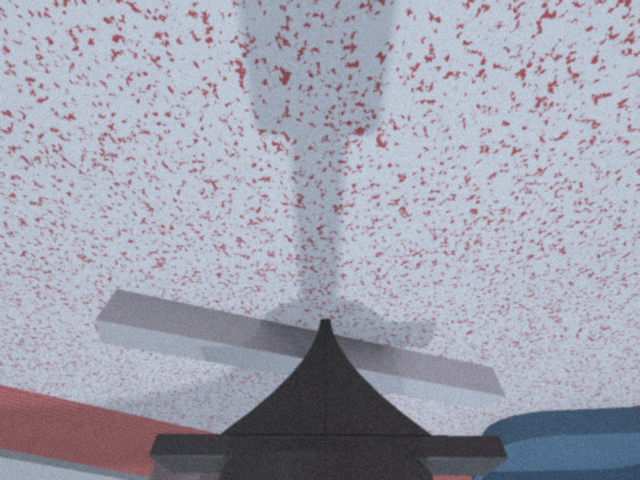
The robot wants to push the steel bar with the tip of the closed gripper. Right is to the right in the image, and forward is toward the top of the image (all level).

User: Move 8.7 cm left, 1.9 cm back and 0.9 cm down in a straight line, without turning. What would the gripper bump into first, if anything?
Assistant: The steel bar
